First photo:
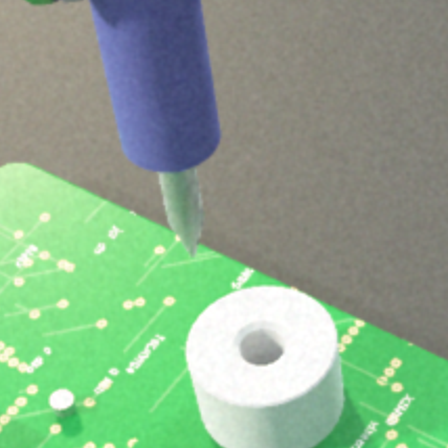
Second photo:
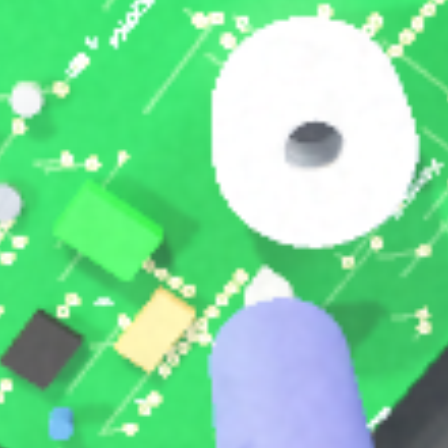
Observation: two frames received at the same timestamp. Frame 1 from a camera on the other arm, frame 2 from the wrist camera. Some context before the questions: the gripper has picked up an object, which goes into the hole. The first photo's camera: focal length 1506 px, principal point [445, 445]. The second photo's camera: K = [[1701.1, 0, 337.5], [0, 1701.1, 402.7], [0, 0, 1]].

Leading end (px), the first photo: [193, 255]
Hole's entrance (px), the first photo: [261, 343]
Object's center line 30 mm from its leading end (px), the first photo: [160, 80]
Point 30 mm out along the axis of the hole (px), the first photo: [236, 204]
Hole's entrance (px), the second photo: [316, 154]
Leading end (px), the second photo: [264, 270]
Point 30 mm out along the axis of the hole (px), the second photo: [337, 266]
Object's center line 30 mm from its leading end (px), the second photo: [287, 408]
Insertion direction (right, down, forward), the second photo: [-0.08, -0.48, 0.88]
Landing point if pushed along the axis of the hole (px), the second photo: [256, 180]
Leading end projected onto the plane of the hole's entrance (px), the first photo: [217, 363]
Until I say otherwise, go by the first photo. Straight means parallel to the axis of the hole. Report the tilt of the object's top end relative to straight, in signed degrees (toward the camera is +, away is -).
-2°
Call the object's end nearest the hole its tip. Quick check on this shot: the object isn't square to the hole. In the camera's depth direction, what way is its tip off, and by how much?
Toward the camera, 2°
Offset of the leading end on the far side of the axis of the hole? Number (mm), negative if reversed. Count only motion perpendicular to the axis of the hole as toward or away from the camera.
-2
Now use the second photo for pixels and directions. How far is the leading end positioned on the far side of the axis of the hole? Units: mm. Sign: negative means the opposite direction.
+2
